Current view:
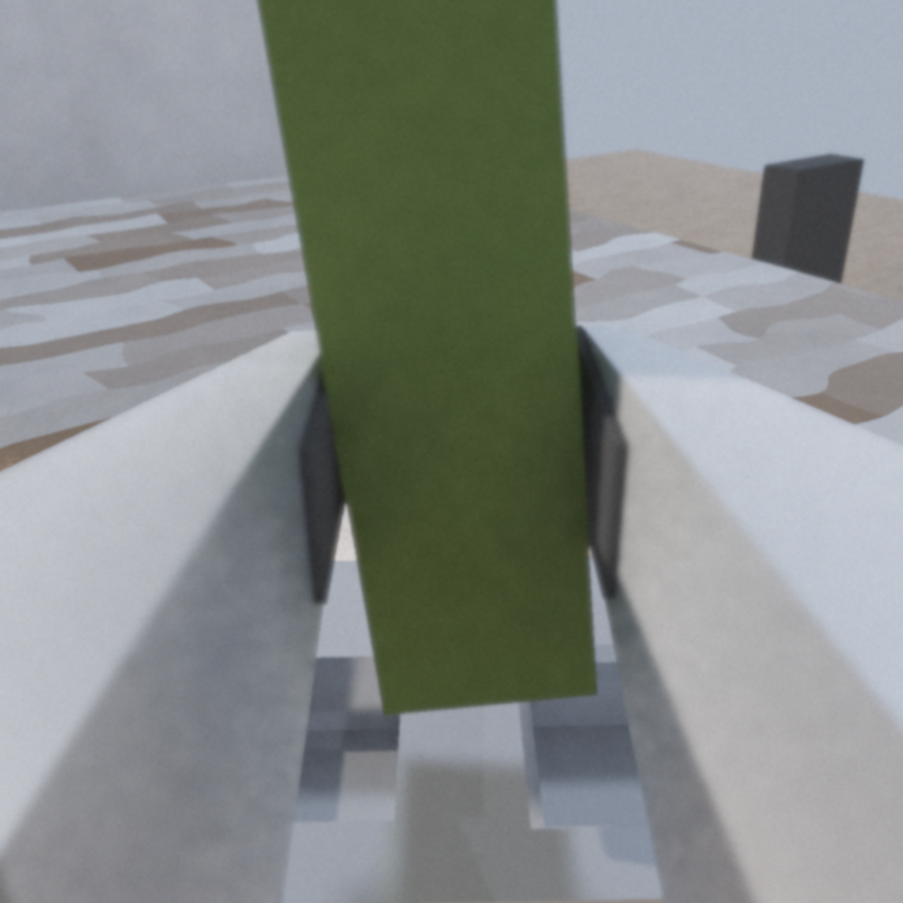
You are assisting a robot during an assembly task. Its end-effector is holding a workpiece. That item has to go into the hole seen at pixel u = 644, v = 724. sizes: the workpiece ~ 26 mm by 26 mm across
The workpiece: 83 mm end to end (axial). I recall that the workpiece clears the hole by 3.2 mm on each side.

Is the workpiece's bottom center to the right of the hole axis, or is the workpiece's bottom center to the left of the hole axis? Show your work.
Bottom at x=486, y=645, hole at x=644, y=724
Gap along the axis ≈ 17.5 mm
Pushed straight in, it lands at x=486, y=742
Its miss has a component of 157.5 px to the left
Scale that way ≈ 6.99 px/mm
Offset = 157.5 / 6.99 = 22.5 mm
Answer: left
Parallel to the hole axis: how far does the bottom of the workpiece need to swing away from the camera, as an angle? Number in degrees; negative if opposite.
2
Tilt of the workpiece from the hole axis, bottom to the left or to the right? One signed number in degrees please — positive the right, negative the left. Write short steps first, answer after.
Bottom at x=486, y=645
50 mm back along its center line: x=444, y=277
If it were straight, that would be at x=488, y=282
The difference has a component of 47.0 px to the left
At about 8.96 px/mm, that's 47.0 / 8.96 = 5.2 mm
Its upper end leans asin(5.2 / 50) = 6° that way, so its bottom points to the right
Answer: 6
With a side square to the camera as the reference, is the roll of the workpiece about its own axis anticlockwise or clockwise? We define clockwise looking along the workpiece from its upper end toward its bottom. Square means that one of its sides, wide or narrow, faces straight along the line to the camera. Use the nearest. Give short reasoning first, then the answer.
Across its bottom, its midline runs from x=395, y=653 to x=578, y=636
Square to the camera, that would run from x=395, y=655 to x=578, y=634
So it's rolled about 2° clockwise
Answer: clockwise
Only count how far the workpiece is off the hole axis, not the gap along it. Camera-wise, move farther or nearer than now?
Farther
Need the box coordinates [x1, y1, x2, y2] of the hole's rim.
[525, 650, 792, 816]
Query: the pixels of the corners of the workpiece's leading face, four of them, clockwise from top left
x=399, y=602, x=567, y=586, x=591, y=695, x=390, y=715
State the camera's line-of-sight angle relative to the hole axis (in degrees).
47
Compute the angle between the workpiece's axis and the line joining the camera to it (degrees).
54
